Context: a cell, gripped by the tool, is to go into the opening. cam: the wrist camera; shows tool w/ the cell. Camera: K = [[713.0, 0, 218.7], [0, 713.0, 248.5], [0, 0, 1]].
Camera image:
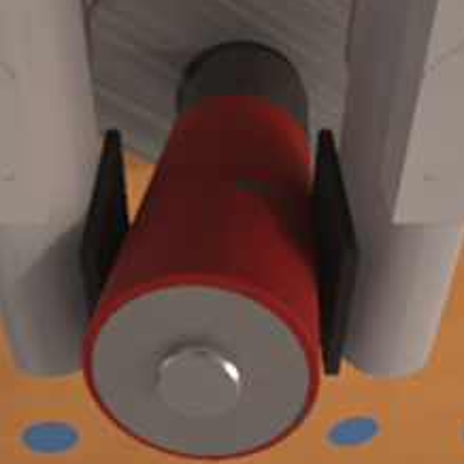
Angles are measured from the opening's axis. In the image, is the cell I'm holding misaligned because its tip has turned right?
Yes
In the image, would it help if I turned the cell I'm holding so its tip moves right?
No
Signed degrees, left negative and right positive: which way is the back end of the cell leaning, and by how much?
-5°
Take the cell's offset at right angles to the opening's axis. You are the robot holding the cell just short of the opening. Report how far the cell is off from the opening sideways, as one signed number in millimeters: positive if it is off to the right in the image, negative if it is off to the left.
+1.1 mm
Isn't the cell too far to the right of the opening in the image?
Yes
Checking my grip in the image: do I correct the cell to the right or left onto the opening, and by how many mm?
Left, 1.1 mm
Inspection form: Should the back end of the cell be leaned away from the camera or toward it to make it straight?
The back end should be leaned 9° away from the camera.
